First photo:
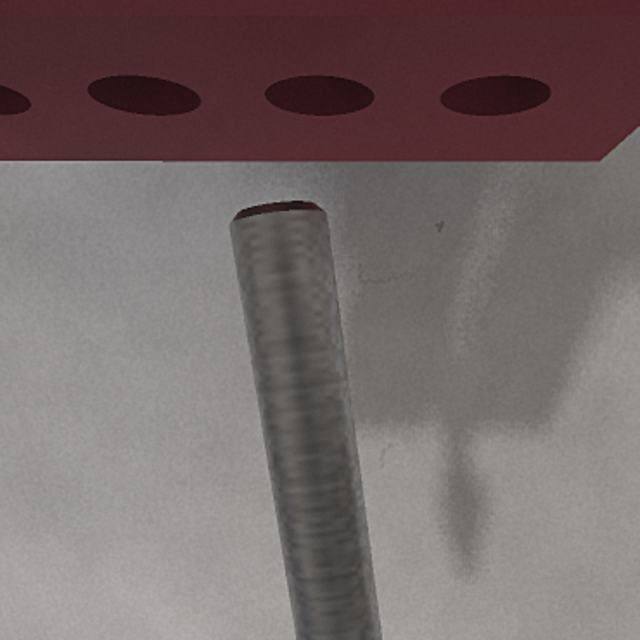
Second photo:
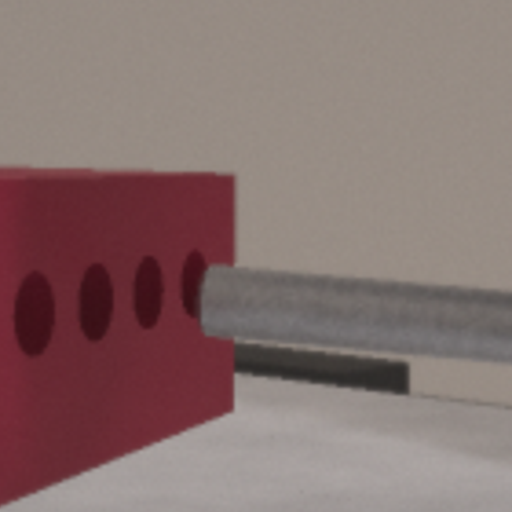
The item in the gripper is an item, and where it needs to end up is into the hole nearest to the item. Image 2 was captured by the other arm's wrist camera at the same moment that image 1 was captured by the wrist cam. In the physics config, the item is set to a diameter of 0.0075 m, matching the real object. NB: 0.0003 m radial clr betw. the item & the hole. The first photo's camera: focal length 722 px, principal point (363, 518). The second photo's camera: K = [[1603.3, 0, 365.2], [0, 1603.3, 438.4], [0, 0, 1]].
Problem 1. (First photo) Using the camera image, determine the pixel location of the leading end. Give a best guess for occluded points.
(276, 209)
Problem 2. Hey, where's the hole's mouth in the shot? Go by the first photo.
(319, 97)
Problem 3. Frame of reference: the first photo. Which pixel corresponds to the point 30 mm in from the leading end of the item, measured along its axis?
(331, 580)
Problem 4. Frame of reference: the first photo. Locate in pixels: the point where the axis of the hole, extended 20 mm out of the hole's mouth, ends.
(322, 374)
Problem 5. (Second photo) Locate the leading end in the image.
(203, 299)
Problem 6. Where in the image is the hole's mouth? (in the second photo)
(148, 292)
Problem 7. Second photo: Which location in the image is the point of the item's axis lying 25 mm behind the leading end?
(439, 321)
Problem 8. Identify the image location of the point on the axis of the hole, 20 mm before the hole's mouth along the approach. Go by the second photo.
(324, 301)
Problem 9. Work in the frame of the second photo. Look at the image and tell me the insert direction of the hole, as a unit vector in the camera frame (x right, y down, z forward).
[-0.96, -0.07, 0.28]
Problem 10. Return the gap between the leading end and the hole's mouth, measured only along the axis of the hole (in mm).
8 mm
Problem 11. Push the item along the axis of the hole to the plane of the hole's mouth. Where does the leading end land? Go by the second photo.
(135, 296)
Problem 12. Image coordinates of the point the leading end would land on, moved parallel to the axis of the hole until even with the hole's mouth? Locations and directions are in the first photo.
(274, 97)
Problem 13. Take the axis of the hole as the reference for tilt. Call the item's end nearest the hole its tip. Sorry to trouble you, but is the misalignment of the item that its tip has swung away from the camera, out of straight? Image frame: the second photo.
No
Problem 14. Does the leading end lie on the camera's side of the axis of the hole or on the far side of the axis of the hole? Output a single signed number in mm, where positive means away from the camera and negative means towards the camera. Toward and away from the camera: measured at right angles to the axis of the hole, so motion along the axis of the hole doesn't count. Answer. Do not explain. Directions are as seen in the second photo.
-3
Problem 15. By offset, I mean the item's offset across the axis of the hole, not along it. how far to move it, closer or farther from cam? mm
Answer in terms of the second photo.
farther, 3 mm
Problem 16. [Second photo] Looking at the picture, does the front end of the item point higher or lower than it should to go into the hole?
higher
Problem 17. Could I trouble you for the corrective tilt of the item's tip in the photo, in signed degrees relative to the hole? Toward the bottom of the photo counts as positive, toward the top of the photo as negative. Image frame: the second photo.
+2°
